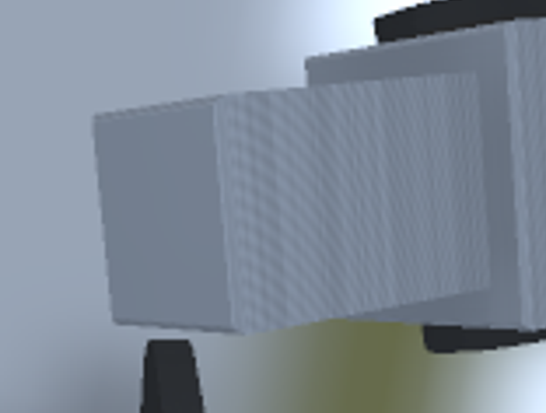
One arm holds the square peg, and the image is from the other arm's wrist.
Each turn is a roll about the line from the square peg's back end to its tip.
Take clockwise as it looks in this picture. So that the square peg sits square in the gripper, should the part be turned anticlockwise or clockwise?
Anticlockwise
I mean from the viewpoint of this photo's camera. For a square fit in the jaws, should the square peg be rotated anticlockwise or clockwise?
Anticlockwise
